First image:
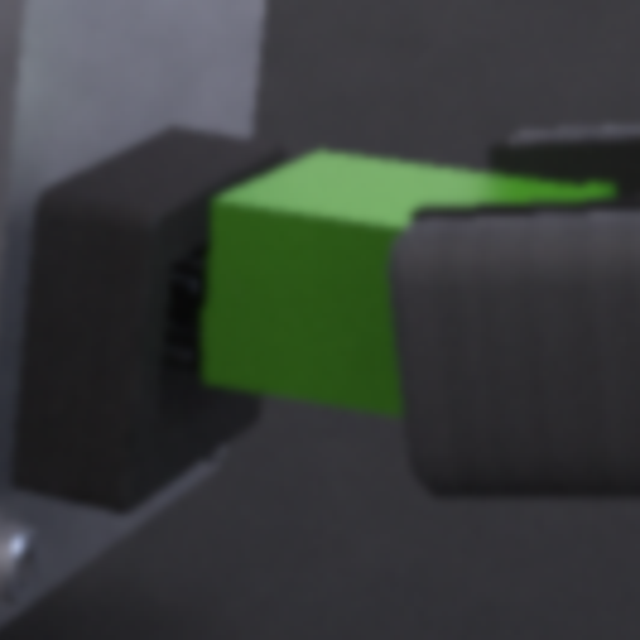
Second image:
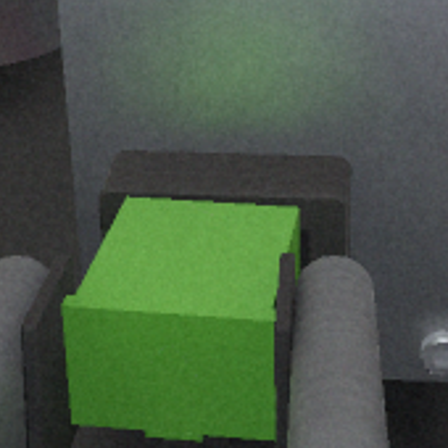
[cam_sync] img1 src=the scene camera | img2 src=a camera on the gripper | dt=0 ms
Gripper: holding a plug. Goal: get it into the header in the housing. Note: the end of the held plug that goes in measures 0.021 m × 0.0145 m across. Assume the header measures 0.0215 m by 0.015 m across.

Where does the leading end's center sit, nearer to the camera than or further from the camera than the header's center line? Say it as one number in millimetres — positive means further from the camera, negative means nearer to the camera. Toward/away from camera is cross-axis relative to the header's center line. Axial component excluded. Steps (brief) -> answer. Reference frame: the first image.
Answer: The first image: leading end at (259, 263), header at (210, 325)
The second image: leading end at (214, 253), header at (224, 276)
Let g be the gap along the axis, d the offset away from the first image's camera, and s the offset downward in the first image
s ≈ -5.5 mm
In the first image it looks 2.8 mm out along the axis: 0.95 g + 0.31 d = 2.8
In the second image it looks -1.8 mm across the axis (right is positive): 1.0 d - 0.08 s = -1.8
Solving: g = 3.7 mm, d = -2.2 mm
Answer: -2.2
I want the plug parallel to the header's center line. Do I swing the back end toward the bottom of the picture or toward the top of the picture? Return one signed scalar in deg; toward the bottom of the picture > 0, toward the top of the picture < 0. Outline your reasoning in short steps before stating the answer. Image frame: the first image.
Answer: Leading end at (259, 263)
10 mm back along its center line: (380, 282)
If it were straight, that would be at (383, 287)
The difference has a component of 4.2 px toward the top of the picture
At about 12.88 px/mm, that's 4.2 / 12.88 = 0.3 mm
Its back end leans asin(0.3 / 10) = 2° that way, so its leading end points toward the bottom of the picture
Answer: 2
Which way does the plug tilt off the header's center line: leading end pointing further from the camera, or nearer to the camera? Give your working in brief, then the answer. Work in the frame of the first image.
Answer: If it were straight, the plug would be seen about 73° from end-on
It's seen about 68° from end-on
Its back end leans 73 - 68 = 5° nearer to the camera, so its leading end points further from the camera
Answer: further
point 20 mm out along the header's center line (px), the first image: (457, 375)
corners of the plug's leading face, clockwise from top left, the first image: (209, 199), (315, 151), (306, 324), (200, 382)
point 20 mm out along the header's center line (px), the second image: (203, 380)
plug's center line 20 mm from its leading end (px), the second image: (178, 350)
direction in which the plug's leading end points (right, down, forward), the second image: [0.11, -0.36, 0.93]
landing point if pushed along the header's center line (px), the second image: (218, 236)
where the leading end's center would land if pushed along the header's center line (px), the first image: (215, 255)
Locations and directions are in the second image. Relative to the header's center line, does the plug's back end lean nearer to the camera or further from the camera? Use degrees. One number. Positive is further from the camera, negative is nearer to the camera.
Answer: -2
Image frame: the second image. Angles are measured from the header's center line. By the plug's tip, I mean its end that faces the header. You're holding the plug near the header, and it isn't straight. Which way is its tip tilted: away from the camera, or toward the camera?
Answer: away
